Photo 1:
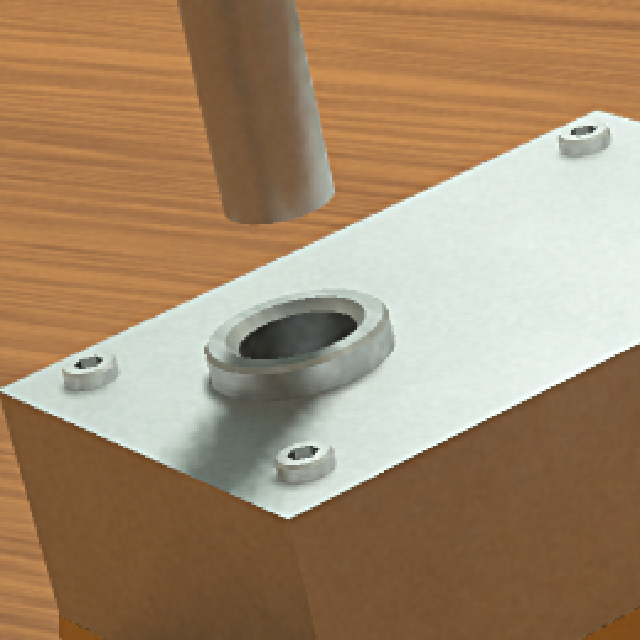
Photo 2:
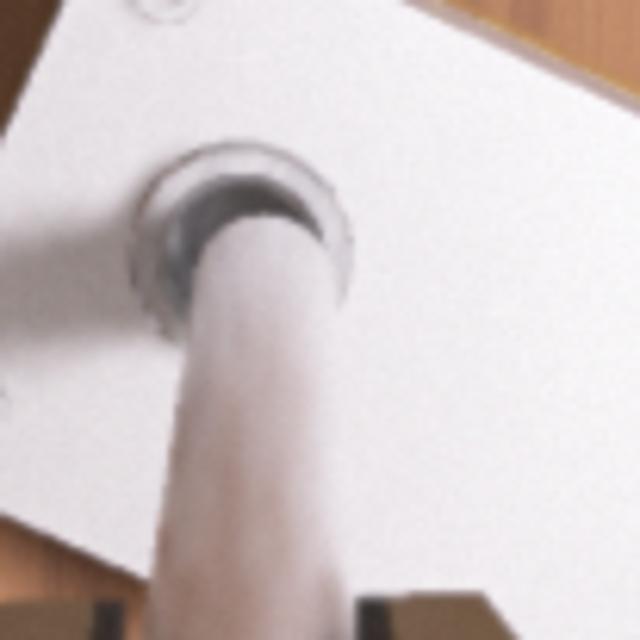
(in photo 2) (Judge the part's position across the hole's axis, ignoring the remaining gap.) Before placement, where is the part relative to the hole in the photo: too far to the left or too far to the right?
It's too far to the right.
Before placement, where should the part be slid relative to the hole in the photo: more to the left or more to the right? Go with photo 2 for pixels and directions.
It should be slid more to the left.
